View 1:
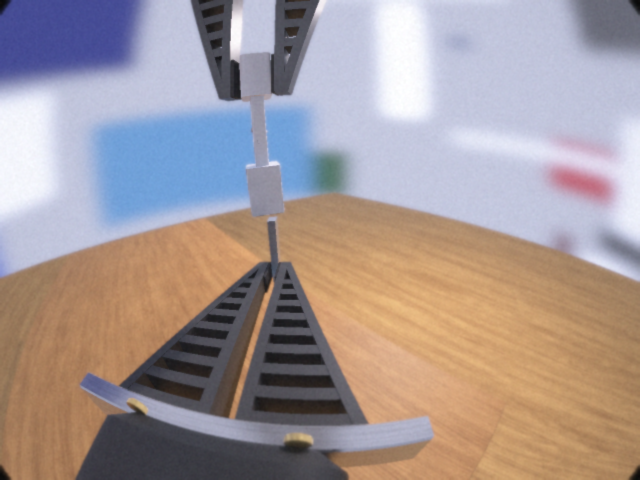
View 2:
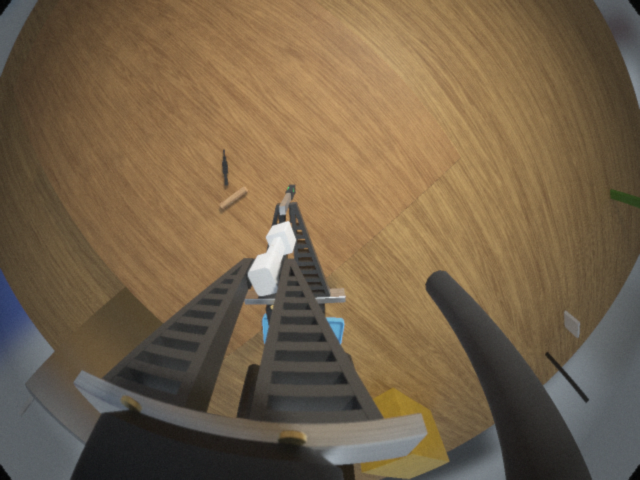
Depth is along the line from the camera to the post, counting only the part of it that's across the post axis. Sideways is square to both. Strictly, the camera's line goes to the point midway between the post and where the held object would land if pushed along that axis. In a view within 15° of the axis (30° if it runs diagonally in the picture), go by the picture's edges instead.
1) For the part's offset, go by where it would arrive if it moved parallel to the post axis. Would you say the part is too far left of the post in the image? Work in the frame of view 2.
No
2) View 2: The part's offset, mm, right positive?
6 mm
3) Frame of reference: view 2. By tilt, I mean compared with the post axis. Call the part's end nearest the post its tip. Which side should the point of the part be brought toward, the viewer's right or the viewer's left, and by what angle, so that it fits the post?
The viewer's left, 2°
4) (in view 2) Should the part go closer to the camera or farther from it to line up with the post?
Closer
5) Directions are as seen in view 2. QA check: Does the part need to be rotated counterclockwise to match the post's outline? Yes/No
No
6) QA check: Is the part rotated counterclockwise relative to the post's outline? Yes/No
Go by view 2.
Yes
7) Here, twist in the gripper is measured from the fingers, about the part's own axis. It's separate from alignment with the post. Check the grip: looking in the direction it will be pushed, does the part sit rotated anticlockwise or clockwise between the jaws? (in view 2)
It sits rotated anticlockwise between the jaws.
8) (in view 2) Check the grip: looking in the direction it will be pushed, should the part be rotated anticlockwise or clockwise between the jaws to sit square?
It should be rotated clockwise between the jaws.
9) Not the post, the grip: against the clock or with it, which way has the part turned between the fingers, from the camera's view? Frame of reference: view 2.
against
